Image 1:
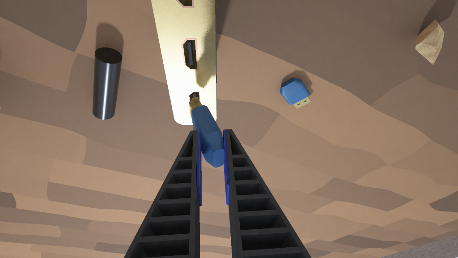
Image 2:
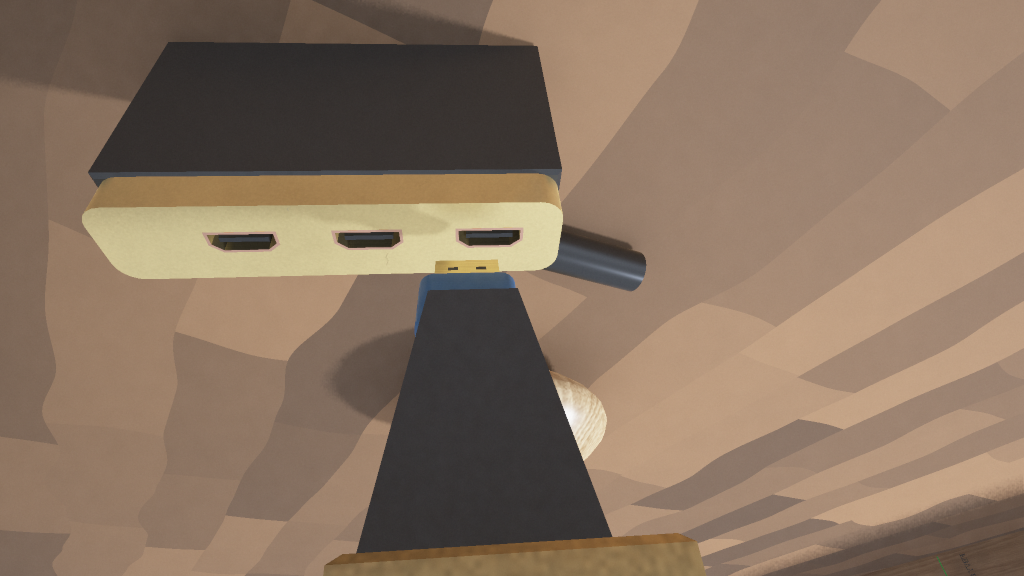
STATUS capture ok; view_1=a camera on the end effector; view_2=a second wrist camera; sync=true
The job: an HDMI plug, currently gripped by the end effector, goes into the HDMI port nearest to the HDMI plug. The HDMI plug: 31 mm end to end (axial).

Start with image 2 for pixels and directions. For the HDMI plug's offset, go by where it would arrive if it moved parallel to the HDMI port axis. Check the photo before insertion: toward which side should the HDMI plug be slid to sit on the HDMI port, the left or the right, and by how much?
The right, 5.6 mm

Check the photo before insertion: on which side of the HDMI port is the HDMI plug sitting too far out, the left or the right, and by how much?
The left, 5.6 mm

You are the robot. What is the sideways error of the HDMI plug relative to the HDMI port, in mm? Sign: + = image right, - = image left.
-5.6 mm

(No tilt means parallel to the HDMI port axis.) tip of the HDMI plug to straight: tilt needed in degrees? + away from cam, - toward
-21°
